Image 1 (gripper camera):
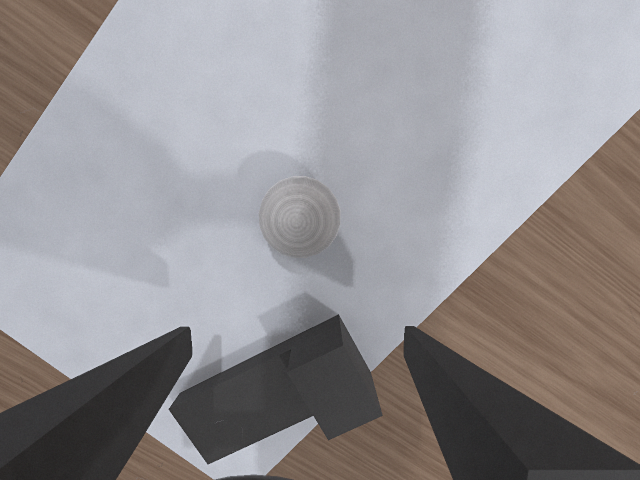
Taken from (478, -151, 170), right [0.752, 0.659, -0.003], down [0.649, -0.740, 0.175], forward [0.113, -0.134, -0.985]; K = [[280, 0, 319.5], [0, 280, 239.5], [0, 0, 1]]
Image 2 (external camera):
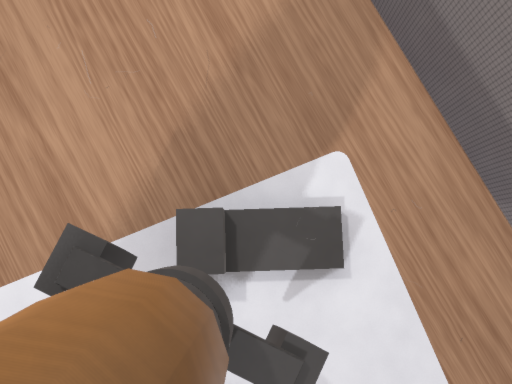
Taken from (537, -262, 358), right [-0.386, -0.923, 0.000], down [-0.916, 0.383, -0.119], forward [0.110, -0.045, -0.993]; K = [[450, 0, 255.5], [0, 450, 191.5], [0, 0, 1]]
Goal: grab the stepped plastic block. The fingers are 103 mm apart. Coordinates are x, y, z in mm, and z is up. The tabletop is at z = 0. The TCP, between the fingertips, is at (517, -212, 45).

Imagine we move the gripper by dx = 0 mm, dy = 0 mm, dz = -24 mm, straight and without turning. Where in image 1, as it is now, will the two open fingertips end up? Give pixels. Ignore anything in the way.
(210, 318) and (391, 318)

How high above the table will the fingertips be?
21 mm

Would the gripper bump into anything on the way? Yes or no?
No

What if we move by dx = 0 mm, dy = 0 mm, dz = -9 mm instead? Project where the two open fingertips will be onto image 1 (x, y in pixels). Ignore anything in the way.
(199, 331) and (398, 330)

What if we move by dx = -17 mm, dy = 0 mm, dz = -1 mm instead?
(164, 318) and (377, 317)

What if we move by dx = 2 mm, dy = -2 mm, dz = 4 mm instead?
(188, 350) and (405, 349)

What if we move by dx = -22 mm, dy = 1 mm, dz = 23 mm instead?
(122, 336) and (381, 335)
